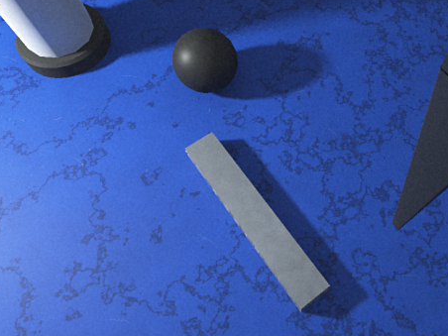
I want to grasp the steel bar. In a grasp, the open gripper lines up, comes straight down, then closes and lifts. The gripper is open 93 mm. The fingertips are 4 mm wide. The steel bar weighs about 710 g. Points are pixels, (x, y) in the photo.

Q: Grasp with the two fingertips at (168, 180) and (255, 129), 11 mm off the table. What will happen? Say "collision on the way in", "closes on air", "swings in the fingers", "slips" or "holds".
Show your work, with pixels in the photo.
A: Way in: clear.
The fingers overlap it by 7 mm from their tips.
Width at the pads: 29 mm
Once gripped, the pads press on it head-on.
Weight: about 710 g
Center of mass: (253, 215), 71 mm horizontally from the middle of where it's gripped
That's more twist than the pads can resist.
Answer: swings in the fingers
